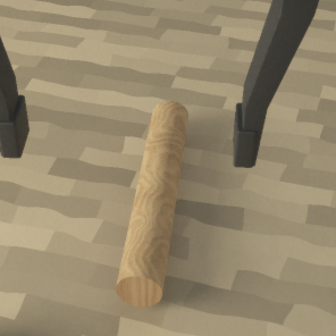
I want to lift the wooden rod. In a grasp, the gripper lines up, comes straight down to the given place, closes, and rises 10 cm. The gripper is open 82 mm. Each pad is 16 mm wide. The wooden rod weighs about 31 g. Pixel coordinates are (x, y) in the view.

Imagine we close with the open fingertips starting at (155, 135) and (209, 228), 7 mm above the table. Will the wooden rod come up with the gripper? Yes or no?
No
